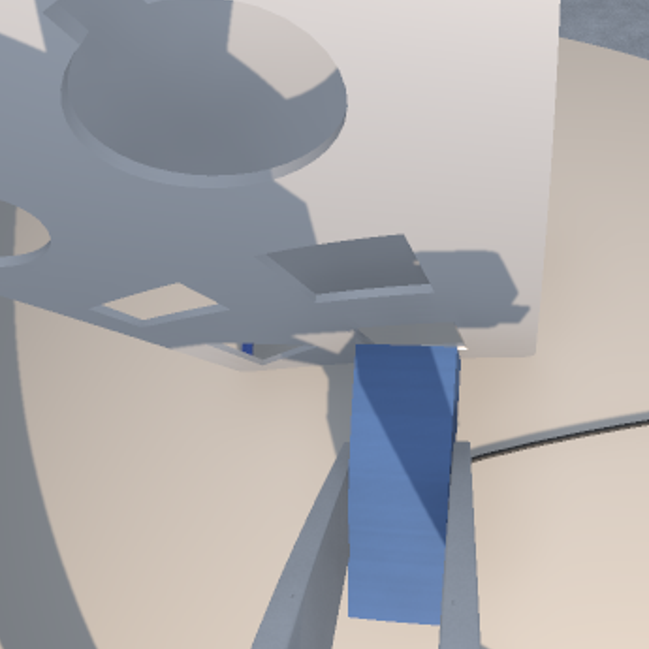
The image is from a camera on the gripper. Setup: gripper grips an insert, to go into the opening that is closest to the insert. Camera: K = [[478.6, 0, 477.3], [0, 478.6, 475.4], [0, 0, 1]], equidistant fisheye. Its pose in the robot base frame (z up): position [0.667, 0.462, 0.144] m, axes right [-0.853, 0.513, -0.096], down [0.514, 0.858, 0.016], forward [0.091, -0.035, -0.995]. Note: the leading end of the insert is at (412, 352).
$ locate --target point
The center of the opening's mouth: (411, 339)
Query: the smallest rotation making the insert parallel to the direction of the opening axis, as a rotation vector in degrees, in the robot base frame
[4, -2, 4]

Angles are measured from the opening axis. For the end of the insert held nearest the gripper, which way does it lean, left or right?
left

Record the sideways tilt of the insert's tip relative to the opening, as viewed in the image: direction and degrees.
Right, 3°

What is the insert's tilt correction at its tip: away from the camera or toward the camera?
The tip needs 5° away from the camera.

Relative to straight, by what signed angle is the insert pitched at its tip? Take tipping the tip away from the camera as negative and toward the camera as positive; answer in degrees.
+5°

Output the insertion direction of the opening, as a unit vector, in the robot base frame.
[-0.52, -0.86, 0.00]

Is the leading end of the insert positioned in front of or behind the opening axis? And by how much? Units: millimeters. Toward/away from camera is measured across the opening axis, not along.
Unclear from this view: somewhere between 2.0 mm in front and 9.0 mm behind. I'd look again from closer, or from another side.

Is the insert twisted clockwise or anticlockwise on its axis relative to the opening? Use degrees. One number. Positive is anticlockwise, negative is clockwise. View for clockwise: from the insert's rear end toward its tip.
-5

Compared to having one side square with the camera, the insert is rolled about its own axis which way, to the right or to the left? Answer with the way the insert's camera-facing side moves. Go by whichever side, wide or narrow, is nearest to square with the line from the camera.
left

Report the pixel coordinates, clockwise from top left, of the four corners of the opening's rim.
(348, 329), (451, 323), (464, 349), (379, 353)

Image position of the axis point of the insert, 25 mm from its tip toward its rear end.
(408, 428)

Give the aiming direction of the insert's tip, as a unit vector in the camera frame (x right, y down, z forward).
[0.06, -0.99, -0.10]

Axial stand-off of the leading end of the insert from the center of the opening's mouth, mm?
3.8 mm

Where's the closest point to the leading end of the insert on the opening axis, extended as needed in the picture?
(410, 351)

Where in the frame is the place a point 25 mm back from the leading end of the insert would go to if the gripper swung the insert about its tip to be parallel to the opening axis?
(411, 428)

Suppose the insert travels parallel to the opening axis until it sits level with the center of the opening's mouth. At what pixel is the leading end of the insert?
(413, 341)
